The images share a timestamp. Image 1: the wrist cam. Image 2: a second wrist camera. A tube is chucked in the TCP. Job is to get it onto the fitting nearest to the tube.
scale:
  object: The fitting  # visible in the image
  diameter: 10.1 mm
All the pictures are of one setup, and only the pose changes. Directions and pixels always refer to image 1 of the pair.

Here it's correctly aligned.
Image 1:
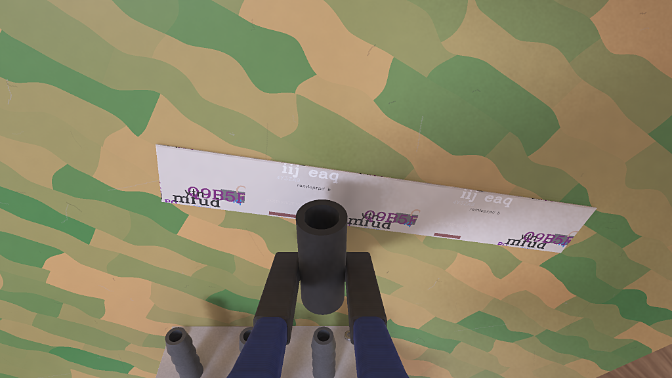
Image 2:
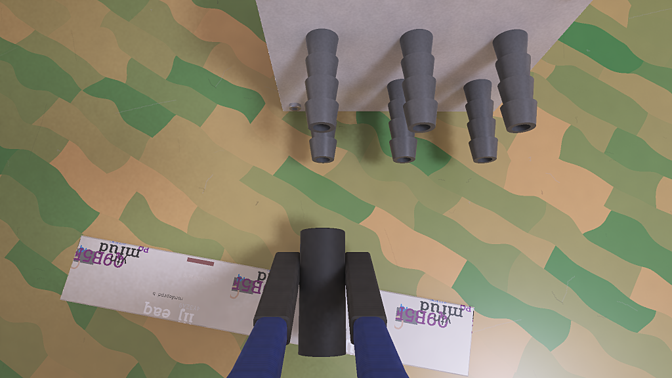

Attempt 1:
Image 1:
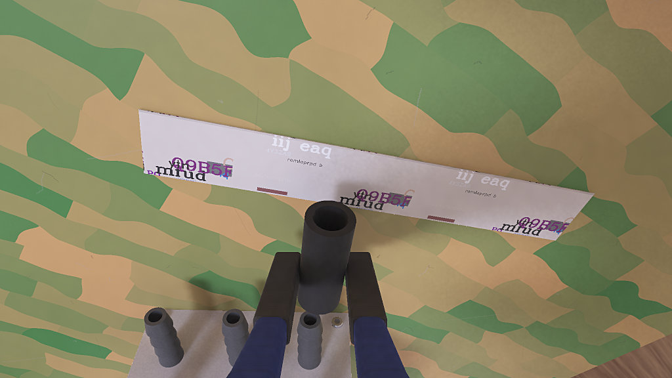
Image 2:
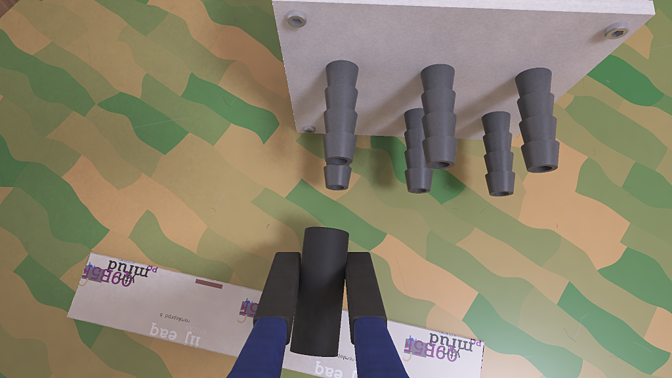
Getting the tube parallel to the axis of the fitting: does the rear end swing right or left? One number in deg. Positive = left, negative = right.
4

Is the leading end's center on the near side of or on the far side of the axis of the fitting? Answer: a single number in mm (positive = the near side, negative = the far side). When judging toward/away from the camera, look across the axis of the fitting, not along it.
1

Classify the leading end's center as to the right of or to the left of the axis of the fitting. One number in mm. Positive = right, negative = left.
3

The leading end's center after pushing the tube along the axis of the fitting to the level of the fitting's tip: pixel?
(317, 321)

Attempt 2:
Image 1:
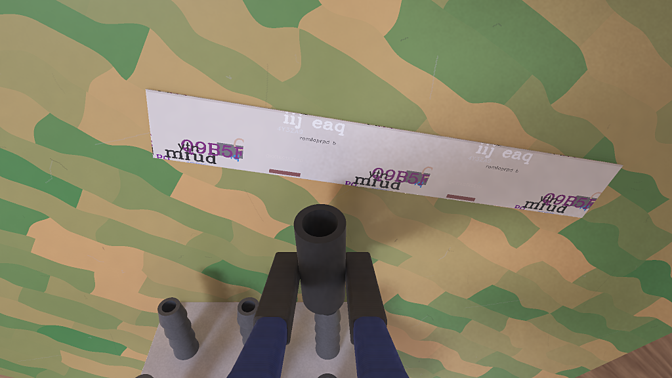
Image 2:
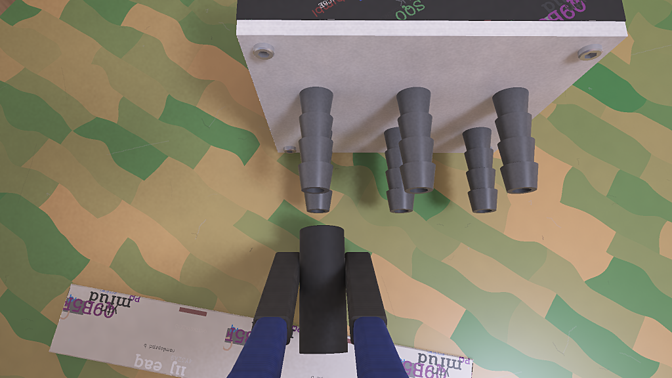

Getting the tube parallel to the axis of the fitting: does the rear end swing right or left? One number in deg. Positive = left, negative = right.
-1

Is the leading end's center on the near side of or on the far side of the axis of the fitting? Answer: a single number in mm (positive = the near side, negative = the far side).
0

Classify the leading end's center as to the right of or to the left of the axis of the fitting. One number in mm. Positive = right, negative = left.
-1

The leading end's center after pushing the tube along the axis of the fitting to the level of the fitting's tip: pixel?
(323, 306)

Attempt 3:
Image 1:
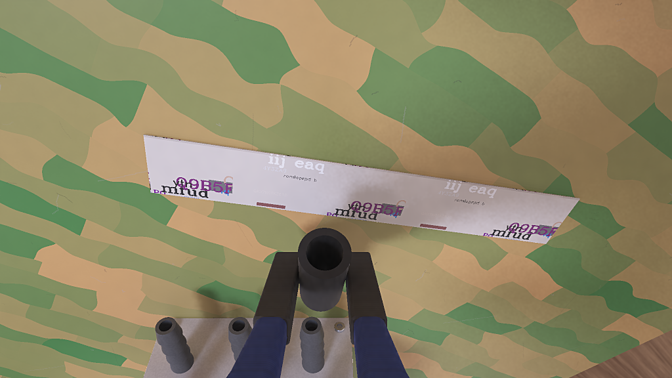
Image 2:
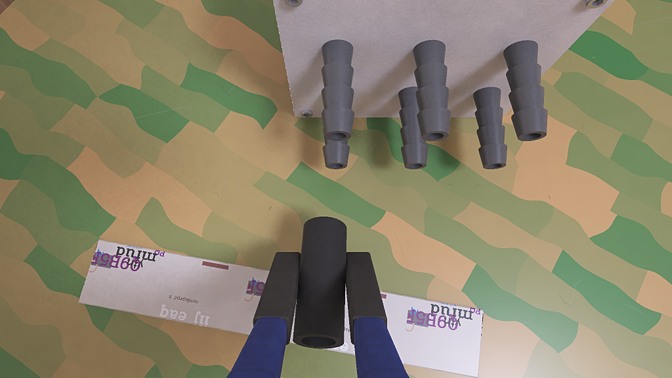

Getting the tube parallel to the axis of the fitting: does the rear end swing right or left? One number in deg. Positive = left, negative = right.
2

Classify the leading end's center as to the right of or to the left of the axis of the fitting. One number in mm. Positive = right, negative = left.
4

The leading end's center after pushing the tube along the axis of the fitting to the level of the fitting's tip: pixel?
(321, 324)

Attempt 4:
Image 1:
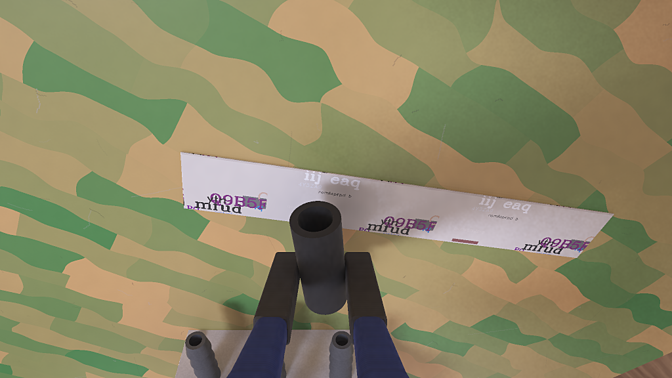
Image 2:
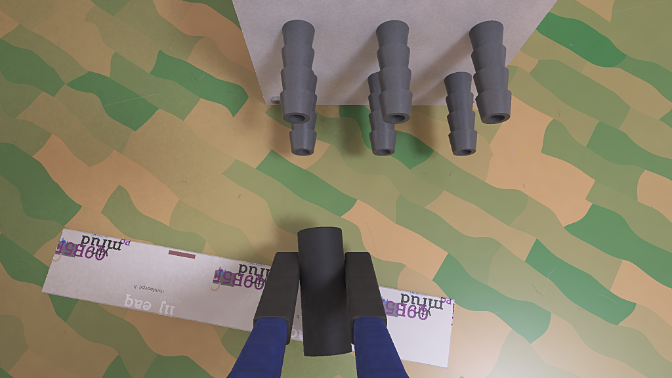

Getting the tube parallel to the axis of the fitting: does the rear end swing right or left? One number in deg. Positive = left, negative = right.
-4

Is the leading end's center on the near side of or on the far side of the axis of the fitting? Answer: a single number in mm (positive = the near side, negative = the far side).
0

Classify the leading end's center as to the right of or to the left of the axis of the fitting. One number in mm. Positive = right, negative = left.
-6

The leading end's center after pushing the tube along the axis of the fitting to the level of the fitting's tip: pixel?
(326, 338)

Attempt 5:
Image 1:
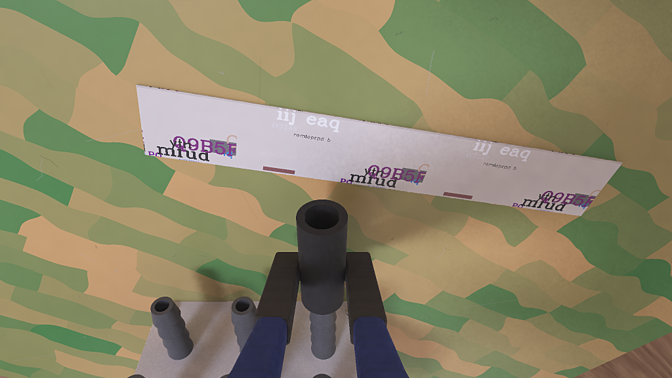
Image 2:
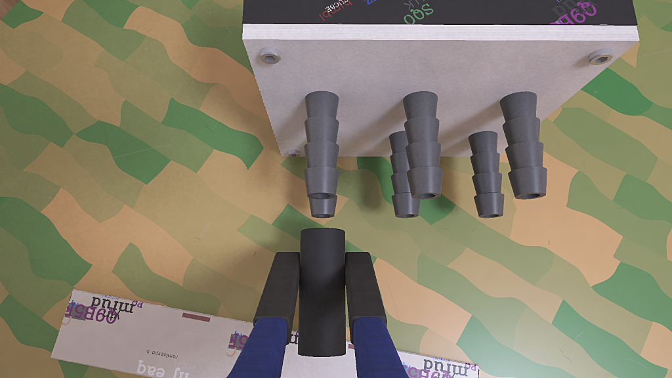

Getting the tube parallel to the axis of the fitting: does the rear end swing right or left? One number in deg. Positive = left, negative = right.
0

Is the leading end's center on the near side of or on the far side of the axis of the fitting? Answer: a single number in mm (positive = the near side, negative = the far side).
0

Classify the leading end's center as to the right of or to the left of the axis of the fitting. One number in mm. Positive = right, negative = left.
0

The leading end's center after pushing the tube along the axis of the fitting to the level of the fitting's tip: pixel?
(322, 305)
